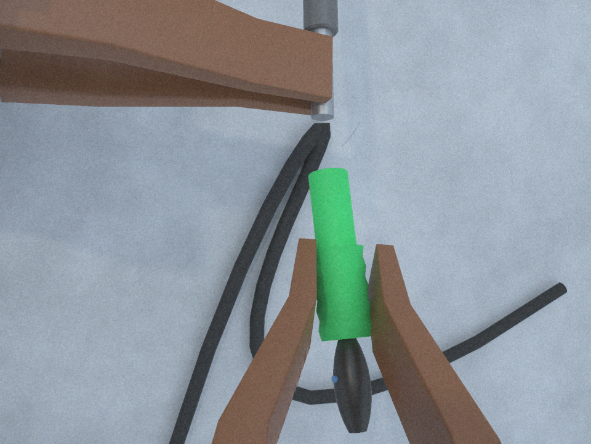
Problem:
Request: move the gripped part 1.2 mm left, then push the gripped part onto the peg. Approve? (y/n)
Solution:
No. Tilt the gripped part's tail end 5 degrees left and 2 degrees away from the camera, pivoting on its leading end. Then make that move, and push it straight on.
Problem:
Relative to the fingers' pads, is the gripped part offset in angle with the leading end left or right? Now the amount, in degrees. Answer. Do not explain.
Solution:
10 degrees left
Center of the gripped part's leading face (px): (327, 173)
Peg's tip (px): (322, 117)
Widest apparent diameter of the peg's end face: 23 px
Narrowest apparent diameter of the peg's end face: 7 px
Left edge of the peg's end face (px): (311, 117)
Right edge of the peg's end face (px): (334, 117)
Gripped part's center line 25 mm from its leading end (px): (337, 259)
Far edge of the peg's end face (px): (322, 120)
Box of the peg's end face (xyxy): [311, 113, 334, 121]
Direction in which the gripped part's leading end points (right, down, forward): [-0.10, -0.98, 0.19]
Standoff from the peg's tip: 16.6 mm
